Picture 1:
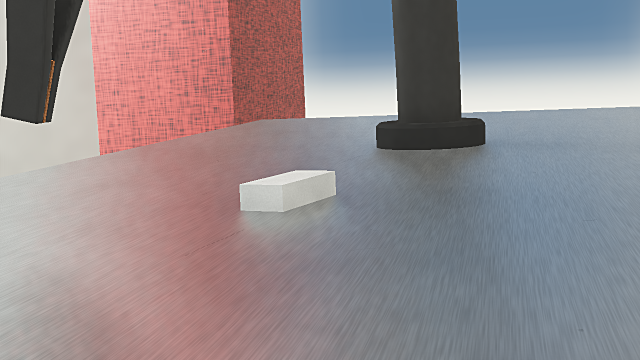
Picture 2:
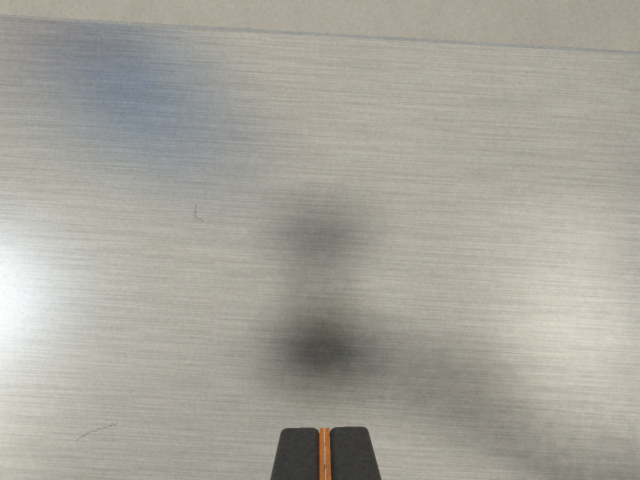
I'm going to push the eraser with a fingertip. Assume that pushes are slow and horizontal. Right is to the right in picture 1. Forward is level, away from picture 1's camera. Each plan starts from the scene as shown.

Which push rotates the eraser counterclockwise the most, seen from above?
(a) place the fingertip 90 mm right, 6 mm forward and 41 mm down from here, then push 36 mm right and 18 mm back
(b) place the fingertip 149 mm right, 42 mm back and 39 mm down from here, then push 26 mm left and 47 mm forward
(a)

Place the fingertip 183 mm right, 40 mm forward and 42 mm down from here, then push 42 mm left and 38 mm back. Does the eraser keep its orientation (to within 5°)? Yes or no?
Yes

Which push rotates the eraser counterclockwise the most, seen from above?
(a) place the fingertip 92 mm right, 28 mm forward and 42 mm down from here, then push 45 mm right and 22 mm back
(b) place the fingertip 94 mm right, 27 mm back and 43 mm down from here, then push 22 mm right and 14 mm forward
(b)

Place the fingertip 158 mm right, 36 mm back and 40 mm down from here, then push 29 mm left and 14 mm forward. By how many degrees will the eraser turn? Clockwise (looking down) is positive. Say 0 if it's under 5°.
29

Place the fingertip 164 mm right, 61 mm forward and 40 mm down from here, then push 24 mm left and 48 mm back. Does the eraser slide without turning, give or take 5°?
Yes

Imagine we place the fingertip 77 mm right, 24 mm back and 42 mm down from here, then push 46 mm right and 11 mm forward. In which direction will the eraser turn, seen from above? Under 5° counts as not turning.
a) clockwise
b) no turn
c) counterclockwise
c

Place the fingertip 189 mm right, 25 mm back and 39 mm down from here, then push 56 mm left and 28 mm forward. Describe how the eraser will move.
It slides, and turns counterclockwise by about 30° (seen from above).

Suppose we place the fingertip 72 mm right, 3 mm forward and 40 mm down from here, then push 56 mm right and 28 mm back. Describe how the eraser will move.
It slides, and turns counterclockwise by about 45° (seen from above).

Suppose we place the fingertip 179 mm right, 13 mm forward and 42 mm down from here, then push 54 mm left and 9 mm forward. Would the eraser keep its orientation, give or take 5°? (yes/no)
no
